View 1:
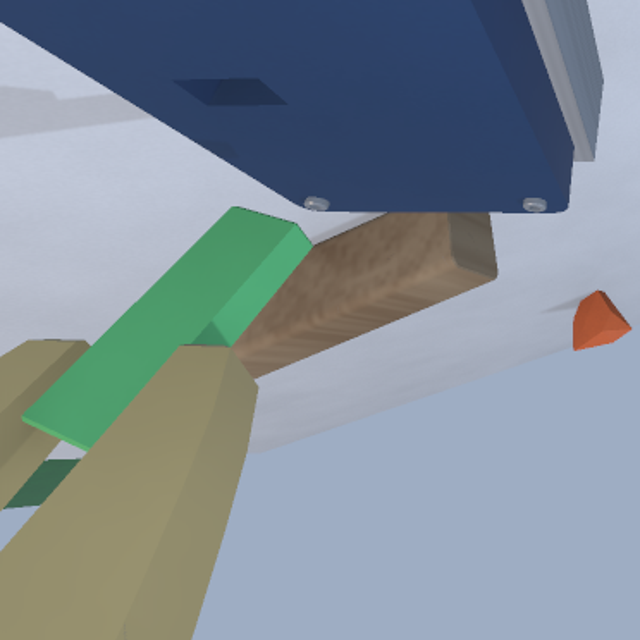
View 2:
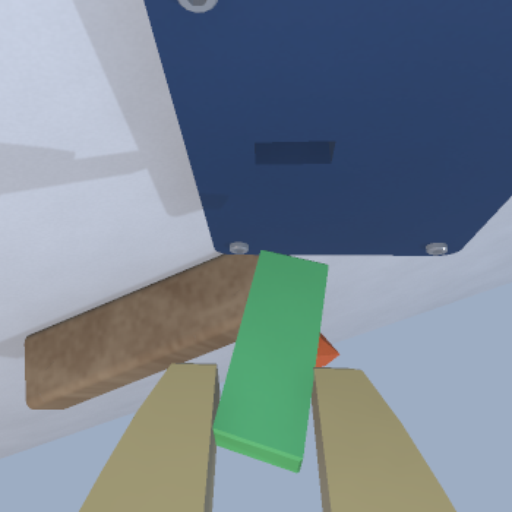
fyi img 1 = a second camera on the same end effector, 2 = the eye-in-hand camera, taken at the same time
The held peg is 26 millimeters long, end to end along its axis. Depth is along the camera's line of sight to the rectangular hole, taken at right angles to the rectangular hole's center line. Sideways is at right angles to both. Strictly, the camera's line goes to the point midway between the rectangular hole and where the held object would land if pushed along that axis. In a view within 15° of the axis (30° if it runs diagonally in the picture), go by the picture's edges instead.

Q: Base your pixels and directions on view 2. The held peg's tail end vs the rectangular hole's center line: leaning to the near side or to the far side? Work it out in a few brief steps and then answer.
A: If it were straight, the held peg would be seen about 71° from end-on
It's seen about 56° from end-on
Its tail end leans 71 - 56 = 15° to the near side, so its tip points to the far side
Final answer: Near side
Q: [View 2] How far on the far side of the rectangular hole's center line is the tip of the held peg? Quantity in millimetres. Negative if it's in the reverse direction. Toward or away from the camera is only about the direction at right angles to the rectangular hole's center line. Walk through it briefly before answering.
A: View 2: tip at [293, 265], rectangular hole at [293, 153]
View 1: tip at [274, 224], rectangular hole at [231, 92]
Let g be the gap along the axis, d the offset away from view 2's camera, and s the offset to the right in view 2
s ≈ -1.1 mm
In view 2 it looks 17.8 mm out along the axis: 0.84 g + 0.54 d + 0.01 s = 17.8
In view 1 it looks 11.7 mm across the axis (right is positive): 0.78 d + 0.63 s = 11.7
Solving: g = 11.0 mm, d = 15.9 mm
Final answer: +15.9
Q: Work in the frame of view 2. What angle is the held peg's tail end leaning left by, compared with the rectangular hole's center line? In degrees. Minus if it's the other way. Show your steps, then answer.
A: Tip at [293, 265]
20 mm back along its center line: [266, 397]
If it were straight, that would be at [301, 413]
The difference has a component of 32.7 px left
At about 7.73 px/mm, that's 32.7 / 7.73 = 4.2 mm
Its tail end leans asin(4.2 / 20) = 12° that way, so its tip points right
Final answer: +12
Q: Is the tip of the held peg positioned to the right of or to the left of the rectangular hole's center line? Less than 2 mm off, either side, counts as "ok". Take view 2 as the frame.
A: ok
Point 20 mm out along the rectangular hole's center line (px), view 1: [139, 259]
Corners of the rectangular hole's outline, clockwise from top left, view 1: [170, 79], [257, 78], [288, 104], [207, 106]
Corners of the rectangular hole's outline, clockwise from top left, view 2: [254, 142], [335, 140], [331, 163], [255, 164]
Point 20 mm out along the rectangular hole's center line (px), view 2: [303, 294]
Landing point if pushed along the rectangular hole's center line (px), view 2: [289, 203]
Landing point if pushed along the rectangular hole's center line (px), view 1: [305, 151]
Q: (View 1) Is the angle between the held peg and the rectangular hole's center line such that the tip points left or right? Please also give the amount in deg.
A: Right, 20°
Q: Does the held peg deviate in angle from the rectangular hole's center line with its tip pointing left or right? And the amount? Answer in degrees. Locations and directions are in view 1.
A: Right, 20°
